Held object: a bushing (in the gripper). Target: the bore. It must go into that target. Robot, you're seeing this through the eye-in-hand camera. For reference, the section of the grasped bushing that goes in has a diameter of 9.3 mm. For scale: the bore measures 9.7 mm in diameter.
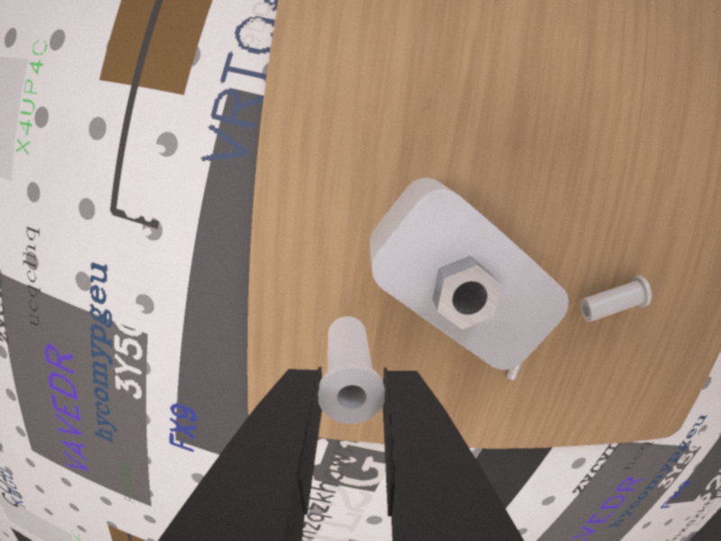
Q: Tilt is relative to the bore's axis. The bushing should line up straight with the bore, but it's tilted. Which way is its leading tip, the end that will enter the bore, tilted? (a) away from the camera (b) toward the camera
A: a
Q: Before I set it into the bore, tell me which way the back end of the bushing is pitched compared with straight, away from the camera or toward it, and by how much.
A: Toward the camera by 2.4°
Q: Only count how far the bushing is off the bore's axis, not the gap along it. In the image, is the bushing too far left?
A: Yes
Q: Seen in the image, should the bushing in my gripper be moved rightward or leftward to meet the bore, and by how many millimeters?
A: Rightward, 32.5 mm
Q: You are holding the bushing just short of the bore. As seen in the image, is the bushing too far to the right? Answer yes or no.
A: No
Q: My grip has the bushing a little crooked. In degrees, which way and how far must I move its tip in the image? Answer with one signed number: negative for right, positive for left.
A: -4.2°
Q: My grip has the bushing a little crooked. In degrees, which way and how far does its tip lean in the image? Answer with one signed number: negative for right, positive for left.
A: 4.2°
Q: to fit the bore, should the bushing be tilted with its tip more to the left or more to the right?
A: right
